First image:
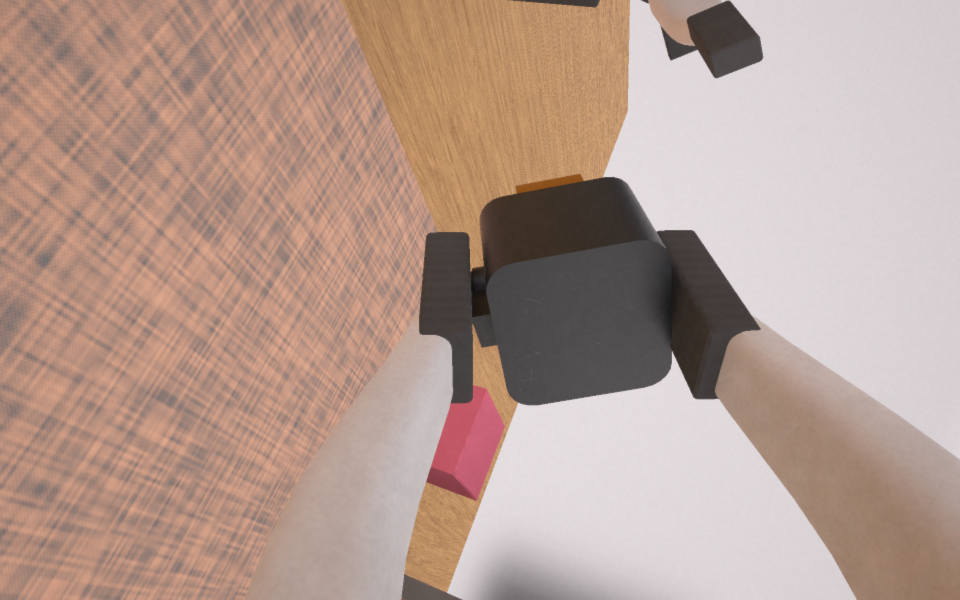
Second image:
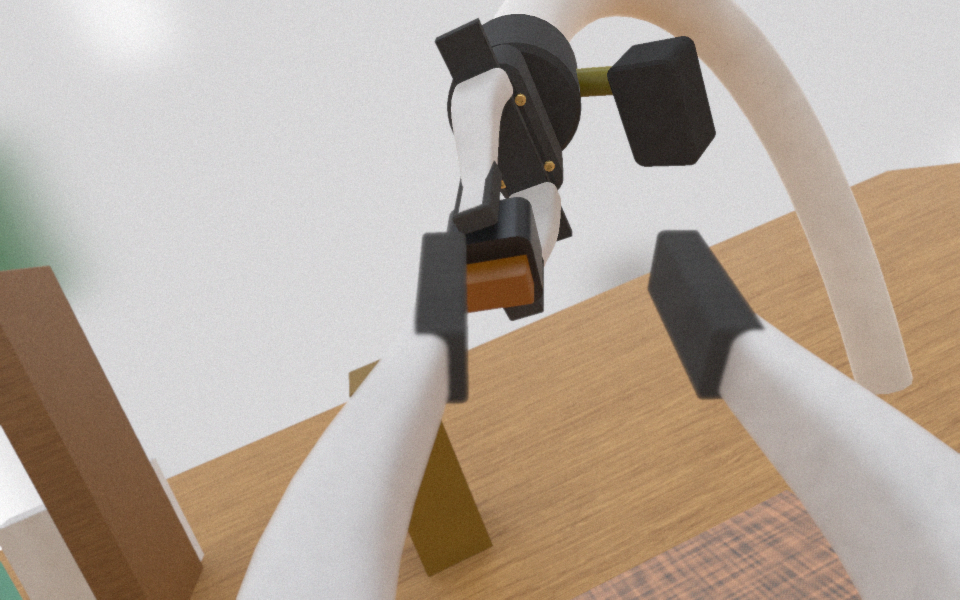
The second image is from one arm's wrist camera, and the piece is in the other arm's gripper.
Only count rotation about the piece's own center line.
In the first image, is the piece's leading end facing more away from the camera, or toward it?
away

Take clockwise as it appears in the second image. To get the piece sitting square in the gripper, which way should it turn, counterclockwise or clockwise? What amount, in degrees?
11° counterclockwise
